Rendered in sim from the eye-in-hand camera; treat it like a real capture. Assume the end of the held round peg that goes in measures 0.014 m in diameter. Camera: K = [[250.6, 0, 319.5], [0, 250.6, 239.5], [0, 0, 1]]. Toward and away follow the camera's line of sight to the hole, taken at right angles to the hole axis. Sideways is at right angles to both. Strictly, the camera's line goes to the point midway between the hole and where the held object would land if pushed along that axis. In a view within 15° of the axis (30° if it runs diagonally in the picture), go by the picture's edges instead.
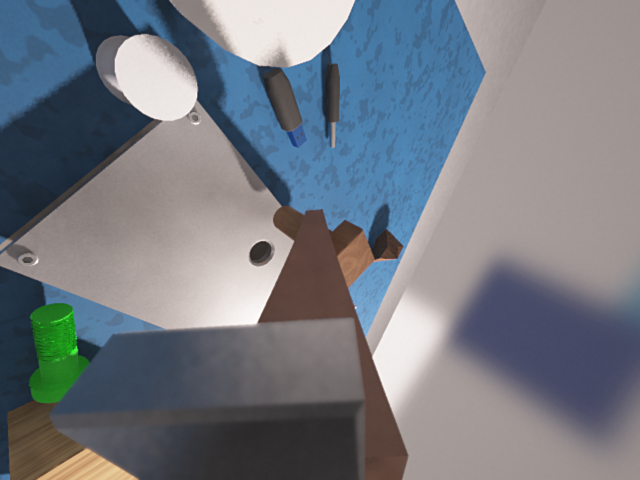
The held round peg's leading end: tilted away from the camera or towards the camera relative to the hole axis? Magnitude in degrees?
Away, 0.5 degrees

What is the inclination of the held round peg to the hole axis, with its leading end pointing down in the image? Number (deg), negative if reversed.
-3.6

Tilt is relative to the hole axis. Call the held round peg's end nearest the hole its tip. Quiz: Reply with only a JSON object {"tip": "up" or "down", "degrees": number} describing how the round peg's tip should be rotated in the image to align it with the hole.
{"tip": "down", "degrees": 3.6}

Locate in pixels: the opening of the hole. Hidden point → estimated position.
x=261, y=253

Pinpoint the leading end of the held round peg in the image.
x=284, y=218

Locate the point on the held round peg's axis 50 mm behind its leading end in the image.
x=346, y=259

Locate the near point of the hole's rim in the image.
x=253, y=248

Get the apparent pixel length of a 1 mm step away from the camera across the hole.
1.4

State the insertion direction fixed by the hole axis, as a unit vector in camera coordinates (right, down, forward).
[-0.64, -0.35, 0.68]

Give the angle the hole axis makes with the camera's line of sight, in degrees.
37.8 degrees

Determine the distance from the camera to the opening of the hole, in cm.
14.9 cm

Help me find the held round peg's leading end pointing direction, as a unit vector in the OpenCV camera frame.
[-0.60, -0.40, 0.69]

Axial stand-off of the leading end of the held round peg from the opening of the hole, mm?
8.3 mm

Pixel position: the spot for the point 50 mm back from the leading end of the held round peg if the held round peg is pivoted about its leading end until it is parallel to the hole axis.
x=351, y=253

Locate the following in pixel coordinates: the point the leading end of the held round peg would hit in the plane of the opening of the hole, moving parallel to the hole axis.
x=276, y=213
